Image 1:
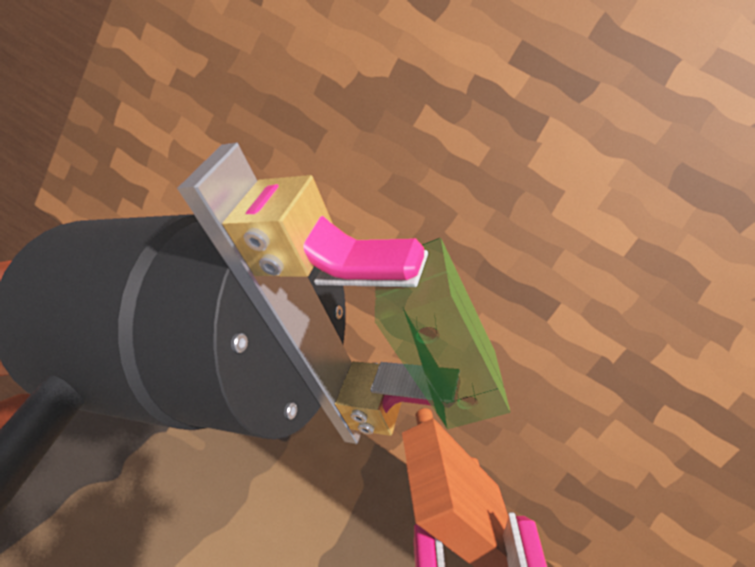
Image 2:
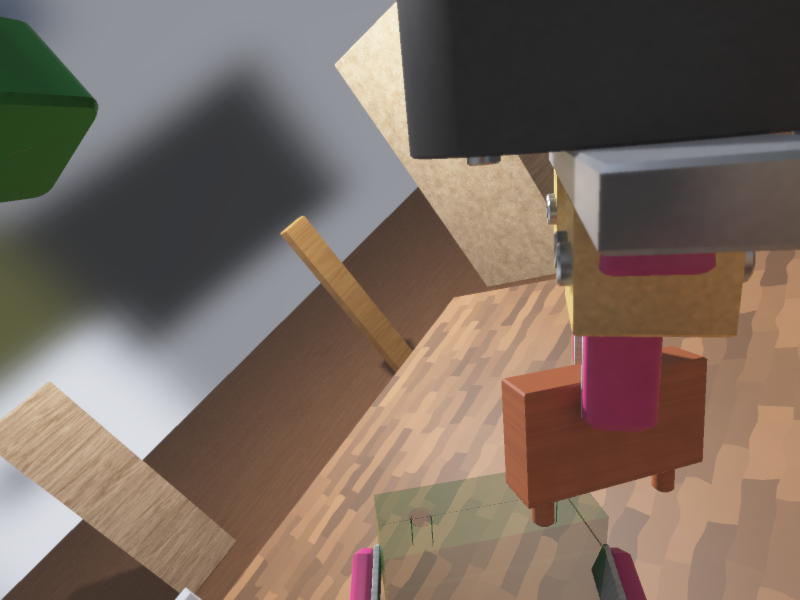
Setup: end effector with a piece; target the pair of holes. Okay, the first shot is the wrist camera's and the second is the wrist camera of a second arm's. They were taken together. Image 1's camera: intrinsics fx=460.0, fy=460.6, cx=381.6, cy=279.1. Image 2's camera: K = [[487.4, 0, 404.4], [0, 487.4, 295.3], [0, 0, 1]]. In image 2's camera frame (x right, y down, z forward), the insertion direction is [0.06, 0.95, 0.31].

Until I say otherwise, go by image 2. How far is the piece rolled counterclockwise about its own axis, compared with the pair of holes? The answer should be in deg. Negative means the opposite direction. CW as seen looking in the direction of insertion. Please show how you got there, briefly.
Across its leading end, its midline runs from [533, 524] to [670, 485]
Matched to the pair of holes, that would run from [529, 518] to [677, 490]
So it's rolled about 7° counterclockwise
Answer: 7

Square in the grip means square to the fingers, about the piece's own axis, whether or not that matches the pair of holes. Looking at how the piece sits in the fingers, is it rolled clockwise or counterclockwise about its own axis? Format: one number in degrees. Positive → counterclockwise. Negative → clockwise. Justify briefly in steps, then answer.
Across its leading end, its midline runs from [533, 524] to [670, 485]
Square in the fingers, that would run from [522, 497] to [694, 511]
So it's rolled about 31° counterclockwise
Answer: 31

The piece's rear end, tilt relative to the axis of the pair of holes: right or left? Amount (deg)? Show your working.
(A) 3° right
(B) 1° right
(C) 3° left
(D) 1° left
Leading end at [605, 504]
10 mm back along its center line: [605, 460]
If it were straight, that would be at [608, 463]
The difference has a component of 2.7 px left
At about 5.39 px/mm, that's 2.7 / 5.39 = 0.5 mm
Its rear end leans asin(0.5 / 10) = 3° that way, so its leading end points right
Answer: C

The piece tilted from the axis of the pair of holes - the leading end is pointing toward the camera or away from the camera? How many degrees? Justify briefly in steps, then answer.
If it were straight, the piece would be seen about 50° from end-on
It's seen about 56° from end-on
Its rear end leans 56 - 50 = 6° away from the camera, so its leading end points toward the camera
Answer: toward, 6°

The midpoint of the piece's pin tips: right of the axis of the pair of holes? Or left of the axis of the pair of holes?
right

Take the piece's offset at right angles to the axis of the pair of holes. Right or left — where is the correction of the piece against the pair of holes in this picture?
Left

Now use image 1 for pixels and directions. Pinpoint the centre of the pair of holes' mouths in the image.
[448, 371]

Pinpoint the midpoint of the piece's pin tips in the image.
[447, 437]

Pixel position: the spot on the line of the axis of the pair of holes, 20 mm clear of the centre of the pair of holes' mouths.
[459, 442]

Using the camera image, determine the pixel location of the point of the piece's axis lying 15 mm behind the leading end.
[460, 488]

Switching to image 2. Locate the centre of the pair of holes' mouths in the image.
[485, 505]

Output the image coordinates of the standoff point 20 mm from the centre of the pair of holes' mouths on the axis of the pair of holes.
[483, 426]

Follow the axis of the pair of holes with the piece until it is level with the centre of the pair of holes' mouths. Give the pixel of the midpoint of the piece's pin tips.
[604, 517]

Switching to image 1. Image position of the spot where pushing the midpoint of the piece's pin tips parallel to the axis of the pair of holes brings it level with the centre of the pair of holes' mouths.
[446, 427]

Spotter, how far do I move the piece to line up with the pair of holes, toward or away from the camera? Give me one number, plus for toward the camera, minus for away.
+24.3 mm

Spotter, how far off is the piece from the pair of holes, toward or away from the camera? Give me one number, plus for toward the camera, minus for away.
-24.3 mm

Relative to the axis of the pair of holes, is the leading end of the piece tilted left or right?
left

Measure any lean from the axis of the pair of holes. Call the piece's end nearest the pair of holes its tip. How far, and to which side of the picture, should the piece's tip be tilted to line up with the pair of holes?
6° to the right
